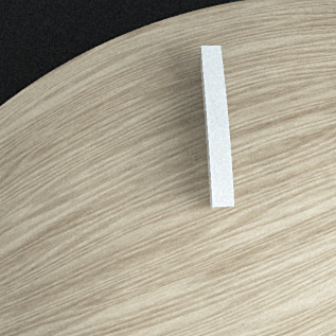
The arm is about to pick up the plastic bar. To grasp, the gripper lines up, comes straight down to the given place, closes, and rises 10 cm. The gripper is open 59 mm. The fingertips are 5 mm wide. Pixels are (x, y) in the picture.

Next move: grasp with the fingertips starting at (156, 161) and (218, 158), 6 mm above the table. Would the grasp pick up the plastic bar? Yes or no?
No
